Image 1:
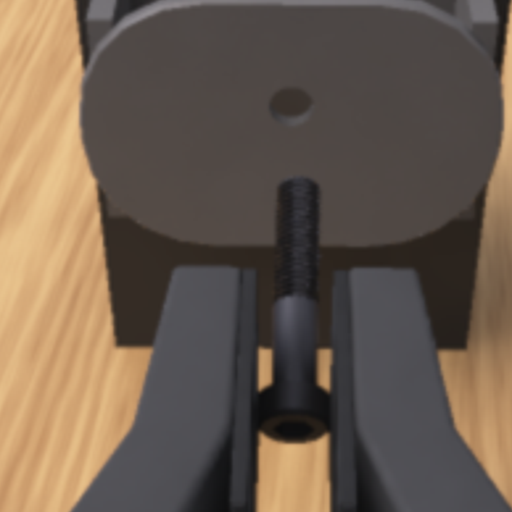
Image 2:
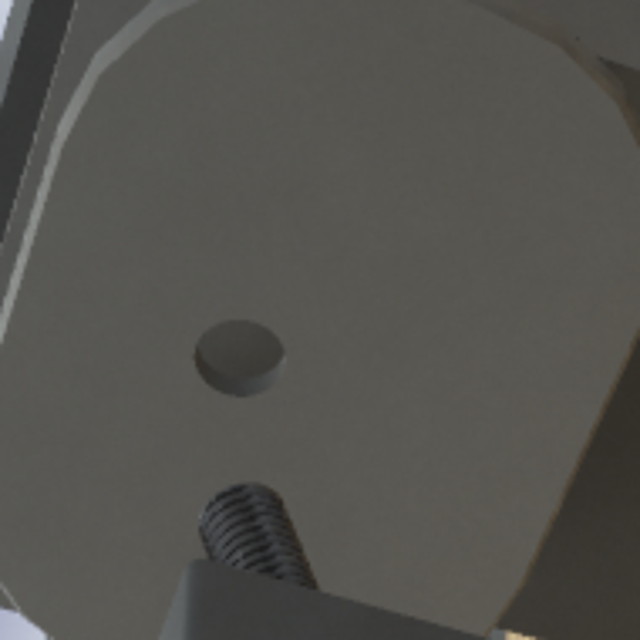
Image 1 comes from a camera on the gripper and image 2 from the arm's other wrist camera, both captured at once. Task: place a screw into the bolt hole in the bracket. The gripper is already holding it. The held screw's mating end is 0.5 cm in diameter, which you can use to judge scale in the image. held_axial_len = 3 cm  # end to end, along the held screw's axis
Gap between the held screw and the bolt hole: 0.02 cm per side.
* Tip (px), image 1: (298, 188)
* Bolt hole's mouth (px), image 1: (291, 106)
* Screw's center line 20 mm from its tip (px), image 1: (295, 343)
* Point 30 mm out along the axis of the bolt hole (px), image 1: (289, 258)
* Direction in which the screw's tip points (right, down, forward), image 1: [0.02, -0.88, 0.47]
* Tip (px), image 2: (239, 515)
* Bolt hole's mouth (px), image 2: (240, 358)
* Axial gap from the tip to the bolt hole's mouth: 16.5 mm
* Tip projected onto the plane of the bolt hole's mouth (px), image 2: (252, 348)
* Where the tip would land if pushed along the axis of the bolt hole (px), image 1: (299, 110)
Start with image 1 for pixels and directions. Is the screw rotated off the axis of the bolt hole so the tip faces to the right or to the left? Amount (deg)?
0.6° right
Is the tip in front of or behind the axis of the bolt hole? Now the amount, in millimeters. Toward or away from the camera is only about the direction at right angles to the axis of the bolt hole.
0.5 mm behind
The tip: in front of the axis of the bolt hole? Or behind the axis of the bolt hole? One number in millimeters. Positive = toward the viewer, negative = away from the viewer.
-0.5
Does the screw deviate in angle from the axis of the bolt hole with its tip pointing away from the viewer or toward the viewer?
Toward
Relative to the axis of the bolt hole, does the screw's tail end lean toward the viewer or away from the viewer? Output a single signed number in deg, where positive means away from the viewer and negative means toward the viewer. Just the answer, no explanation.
18.9
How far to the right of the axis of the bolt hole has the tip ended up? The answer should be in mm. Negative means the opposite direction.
0.9
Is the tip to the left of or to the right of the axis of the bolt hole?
Right
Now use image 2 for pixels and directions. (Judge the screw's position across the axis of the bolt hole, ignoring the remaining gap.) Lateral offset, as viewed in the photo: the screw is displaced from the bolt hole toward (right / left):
Right
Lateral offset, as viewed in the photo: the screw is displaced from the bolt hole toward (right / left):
Right
